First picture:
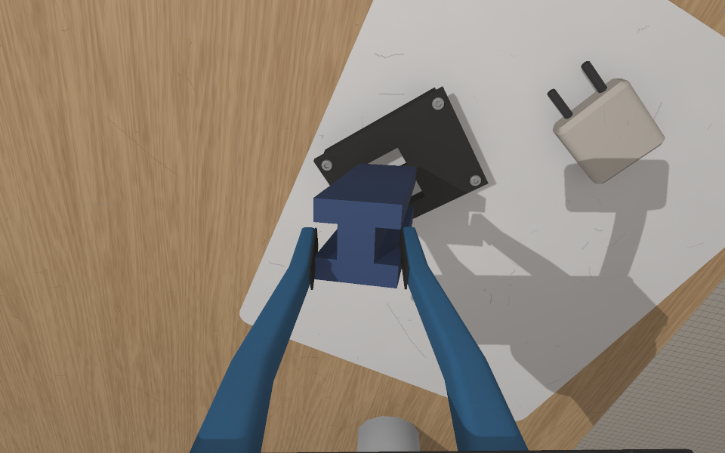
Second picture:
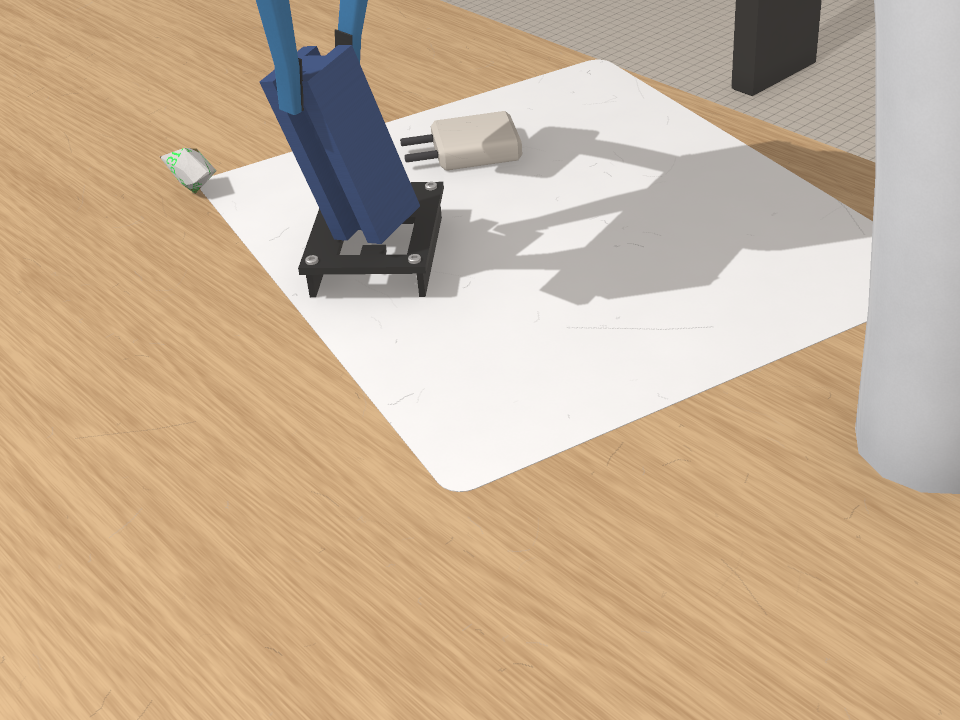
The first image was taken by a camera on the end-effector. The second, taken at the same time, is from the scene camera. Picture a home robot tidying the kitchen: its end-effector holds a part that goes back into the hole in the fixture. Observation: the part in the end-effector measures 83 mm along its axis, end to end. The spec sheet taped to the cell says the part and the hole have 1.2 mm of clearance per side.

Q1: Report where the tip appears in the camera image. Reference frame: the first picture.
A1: (386, 193)
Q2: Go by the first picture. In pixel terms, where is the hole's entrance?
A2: (385, 186)
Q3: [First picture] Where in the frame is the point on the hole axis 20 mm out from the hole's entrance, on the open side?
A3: (385, 202)
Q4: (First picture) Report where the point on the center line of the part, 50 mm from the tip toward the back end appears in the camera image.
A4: (371, 217)
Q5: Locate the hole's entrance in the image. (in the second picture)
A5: (376, 235)
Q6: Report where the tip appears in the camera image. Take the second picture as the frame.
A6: (377, 222)
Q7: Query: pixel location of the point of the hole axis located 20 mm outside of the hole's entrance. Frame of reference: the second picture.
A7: (371, 198)
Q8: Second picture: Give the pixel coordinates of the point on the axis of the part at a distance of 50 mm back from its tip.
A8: (335, 130)
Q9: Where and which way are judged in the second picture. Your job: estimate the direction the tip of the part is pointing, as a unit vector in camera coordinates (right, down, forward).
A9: [0.33, 0.77, 0.55]
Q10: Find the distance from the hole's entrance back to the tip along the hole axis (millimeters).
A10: 7.1 mm
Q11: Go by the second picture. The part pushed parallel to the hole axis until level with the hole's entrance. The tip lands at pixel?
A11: (378, 235)
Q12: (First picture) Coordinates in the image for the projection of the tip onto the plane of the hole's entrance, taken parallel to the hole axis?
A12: (386, 187)
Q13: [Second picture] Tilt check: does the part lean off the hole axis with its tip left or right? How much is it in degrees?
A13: Right, 15°
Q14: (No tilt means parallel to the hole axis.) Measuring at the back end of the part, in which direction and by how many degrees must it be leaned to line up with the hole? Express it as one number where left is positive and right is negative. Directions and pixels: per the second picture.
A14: -15°
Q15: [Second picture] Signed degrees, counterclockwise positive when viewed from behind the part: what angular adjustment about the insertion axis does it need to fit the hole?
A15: +31
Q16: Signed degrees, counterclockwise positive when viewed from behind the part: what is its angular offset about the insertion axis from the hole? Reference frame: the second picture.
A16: -31
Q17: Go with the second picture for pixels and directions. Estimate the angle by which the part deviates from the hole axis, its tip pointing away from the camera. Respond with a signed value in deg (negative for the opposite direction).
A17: -3
